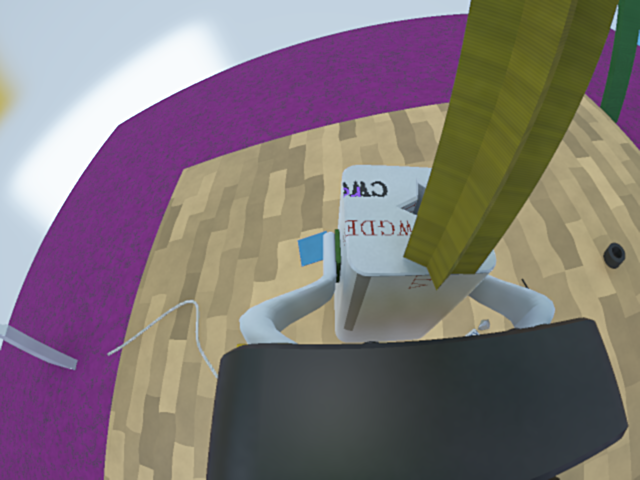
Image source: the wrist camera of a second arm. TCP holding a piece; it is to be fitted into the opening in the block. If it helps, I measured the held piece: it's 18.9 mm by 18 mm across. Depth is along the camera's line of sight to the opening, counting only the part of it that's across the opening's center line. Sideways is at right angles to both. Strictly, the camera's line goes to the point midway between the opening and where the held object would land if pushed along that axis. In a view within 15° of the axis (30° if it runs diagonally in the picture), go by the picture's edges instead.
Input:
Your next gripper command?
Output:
Swing the piece's back end 2.6 deg right, pivoting on its tip. Shift the piece 7.2 mm left and 15.1 mm away from the camera. Then slide it straight in.
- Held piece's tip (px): (440, 255)
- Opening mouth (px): (436, 207)
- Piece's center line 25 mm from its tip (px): (476, 184)
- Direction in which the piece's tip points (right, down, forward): [0.04, 0.57, 0.82]
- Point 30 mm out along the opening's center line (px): (472, 120)
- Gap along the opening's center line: 1.1 mm
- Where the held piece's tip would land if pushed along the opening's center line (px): (439, 257)
